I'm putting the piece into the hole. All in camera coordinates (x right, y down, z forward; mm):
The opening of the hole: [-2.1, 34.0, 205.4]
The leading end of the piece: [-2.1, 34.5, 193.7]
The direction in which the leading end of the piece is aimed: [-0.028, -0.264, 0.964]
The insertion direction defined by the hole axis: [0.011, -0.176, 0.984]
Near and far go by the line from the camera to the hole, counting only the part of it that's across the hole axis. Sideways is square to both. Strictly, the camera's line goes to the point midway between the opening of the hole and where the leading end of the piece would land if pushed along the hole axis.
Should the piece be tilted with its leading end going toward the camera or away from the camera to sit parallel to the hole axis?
Away

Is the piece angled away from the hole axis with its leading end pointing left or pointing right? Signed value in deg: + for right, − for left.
-3

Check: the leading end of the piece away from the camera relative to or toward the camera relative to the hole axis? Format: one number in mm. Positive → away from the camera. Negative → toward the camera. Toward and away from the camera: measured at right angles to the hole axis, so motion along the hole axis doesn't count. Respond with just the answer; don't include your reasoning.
-2
